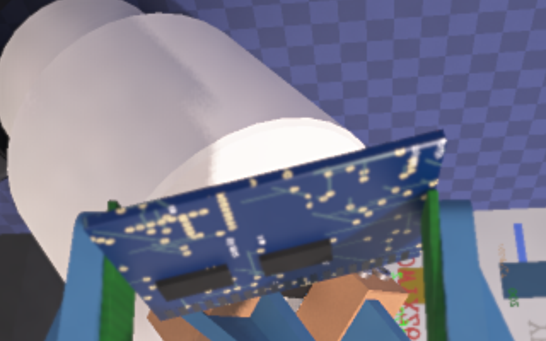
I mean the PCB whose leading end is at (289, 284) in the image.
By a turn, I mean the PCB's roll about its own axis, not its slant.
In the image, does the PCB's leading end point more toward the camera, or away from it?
away
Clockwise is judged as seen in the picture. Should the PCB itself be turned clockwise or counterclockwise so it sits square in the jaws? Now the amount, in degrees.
clockwise, 13°
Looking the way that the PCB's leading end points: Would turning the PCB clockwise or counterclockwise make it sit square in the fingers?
clockwise
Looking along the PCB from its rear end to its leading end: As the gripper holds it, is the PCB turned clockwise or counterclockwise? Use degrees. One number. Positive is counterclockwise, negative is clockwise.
13
